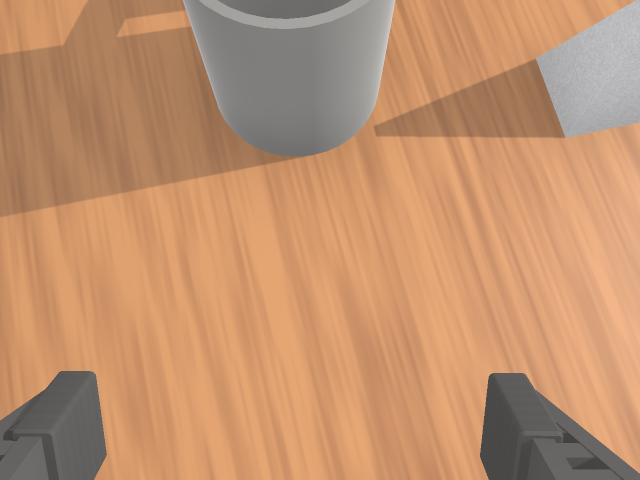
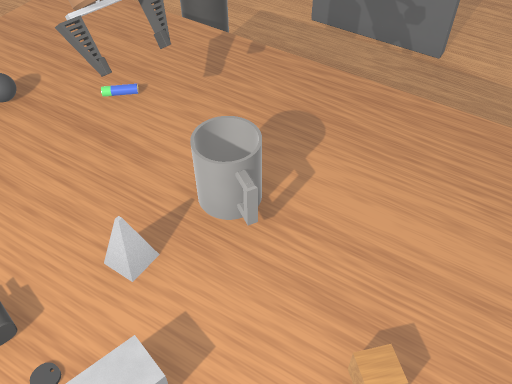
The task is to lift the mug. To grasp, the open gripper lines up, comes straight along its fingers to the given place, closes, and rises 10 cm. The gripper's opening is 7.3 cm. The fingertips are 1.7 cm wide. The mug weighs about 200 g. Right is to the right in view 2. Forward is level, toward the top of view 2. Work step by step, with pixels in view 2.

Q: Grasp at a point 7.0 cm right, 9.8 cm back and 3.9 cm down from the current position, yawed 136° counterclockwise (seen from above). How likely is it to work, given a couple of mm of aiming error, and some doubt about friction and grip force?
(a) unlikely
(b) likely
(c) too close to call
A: Open fingertips: (160, 144) and (229, 144)
Their height above the table: 7.7 cm
Way in: clear.
The fingers overlap it by 1.9 cm from their tips.
Width at the pads: 0.6 cm
Once gripped, the pads press on it about 10° from head-on.
Weight: about 200 g
Center of mass: (230, 176)
The pads can hold that.
Answer: b
